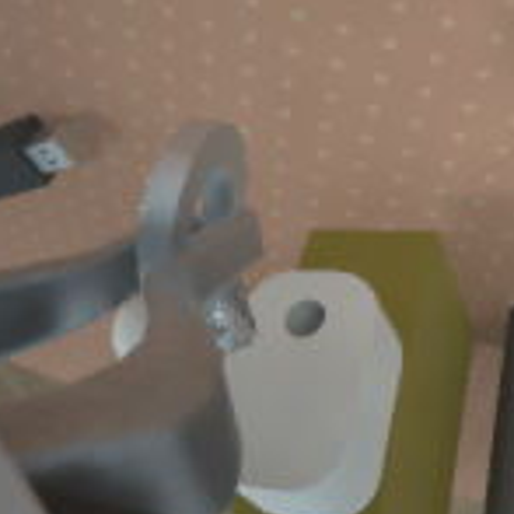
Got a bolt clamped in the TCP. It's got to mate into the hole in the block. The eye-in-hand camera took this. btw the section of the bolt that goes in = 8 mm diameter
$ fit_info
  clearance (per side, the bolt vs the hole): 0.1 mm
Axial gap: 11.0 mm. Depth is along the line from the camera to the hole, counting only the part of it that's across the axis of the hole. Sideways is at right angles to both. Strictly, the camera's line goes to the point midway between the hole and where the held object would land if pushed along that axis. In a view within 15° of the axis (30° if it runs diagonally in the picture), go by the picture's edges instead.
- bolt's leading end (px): (234, 333)
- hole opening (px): (304, 318)
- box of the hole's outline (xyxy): [284, 299, 325, 337]
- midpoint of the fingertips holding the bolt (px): (220, 228)
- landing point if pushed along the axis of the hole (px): (261, 365)
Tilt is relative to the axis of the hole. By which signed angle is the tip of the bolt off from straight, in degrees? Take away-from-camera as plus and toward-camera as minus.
+13°
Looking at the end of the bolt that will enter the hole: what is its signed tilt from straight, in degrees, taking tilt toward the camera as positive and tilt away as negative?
-13°
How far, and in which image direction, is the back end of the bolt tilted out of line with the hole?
11° to the right
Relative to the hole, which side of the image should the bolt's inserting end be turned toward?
Right
